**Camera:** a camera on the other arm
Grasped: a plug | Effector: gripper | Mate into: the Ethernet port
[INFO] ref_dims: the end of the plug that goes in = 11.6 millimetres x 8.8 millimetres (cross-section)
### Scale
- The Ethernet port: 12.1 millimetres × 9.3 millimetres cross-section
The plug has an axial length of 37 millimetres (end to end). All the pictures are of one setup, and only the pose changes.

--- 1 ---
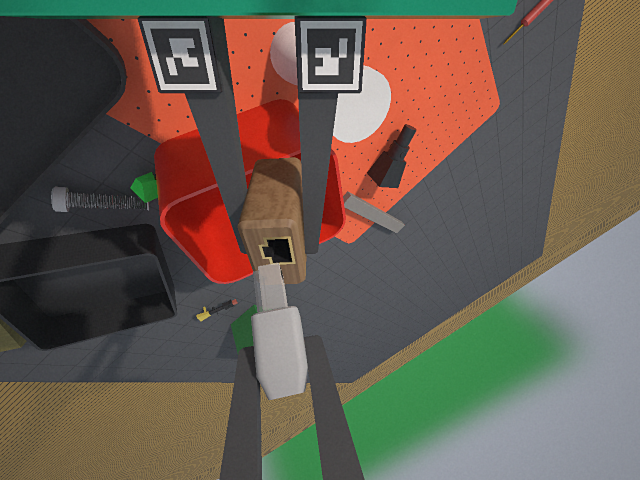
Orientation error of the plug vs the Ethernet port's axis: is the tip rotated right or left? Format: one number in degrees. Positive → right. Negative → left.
-14
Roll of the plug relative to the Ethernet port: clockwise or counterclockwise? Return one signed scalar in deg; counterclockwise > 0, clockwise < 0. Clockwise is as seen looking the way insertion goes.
-1

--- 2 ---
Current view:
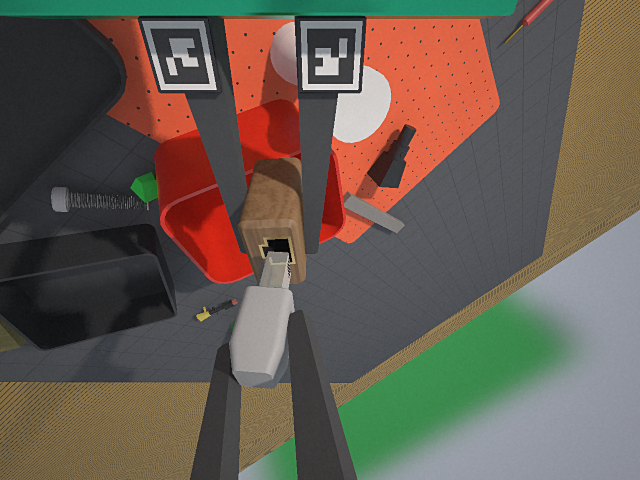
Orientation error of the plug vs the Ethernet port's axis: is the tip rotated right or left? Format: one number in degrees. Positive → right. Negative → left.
5
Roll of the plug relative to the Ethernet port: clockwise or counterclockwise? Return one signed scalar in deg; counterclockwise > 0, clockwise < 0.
-3

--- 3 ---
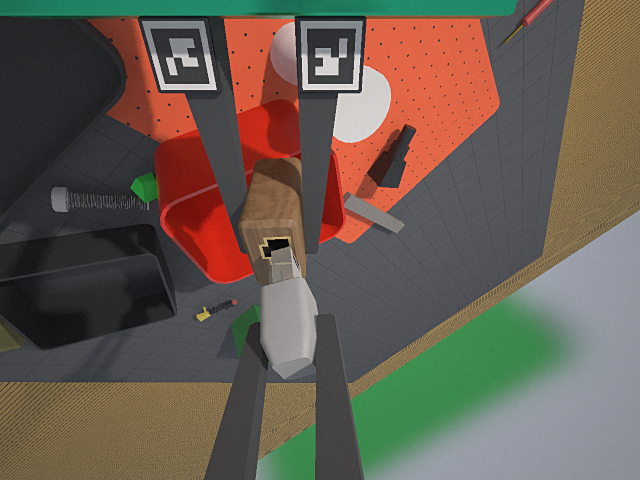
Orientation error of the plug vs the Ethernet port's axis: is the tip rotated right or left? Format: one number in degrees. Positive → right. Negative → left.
-8
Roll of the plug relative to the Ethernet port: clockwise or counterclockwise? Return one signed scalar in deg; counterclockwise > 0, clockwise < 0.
11

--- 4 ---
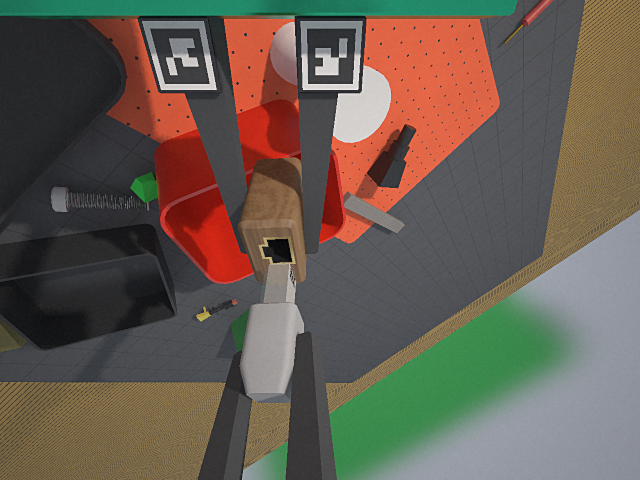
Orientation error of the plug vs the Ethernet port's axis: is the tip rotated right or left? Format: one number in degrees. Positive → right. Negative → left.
0
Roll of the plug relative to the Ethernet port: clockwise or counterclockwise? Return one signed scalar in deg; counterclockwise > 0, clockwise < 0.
4
